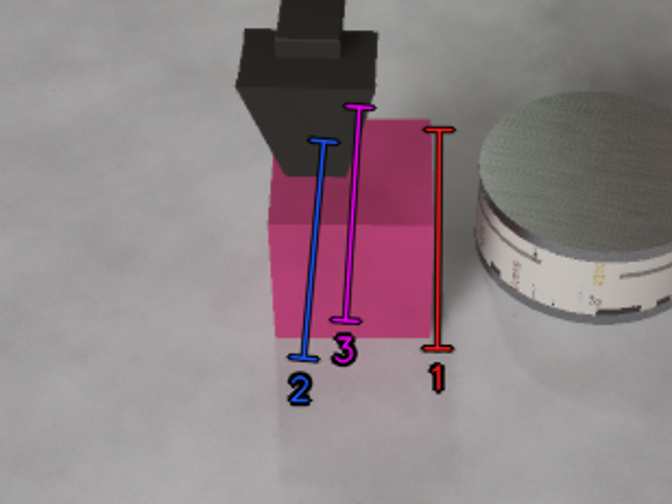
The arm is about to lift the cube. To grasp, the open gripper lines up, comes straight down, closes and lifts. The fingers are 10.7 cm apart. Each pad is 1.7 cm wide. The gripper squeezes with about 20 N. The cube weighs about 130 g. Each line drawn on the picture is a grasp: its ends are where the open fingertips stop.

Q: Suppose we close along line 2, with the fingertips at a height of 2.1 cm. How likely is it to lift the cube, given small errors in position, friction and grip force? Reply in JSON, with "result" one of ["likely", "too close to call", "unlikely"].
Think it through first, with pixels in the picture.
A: Open fingertips: (303, 358) and (323, 141)
Way in: clear.
The fingers overlap it by 3.2 cm from their tips.
Width at the pads: 5.3 cm
Once gripped, the pads press on it head-on.
Weight: about 130 g
Center of mass: (353, 228), 1.3 cm horizontally from the middle of where it's gripped
The pads can hold that.
Answer: {"result": "likely"}
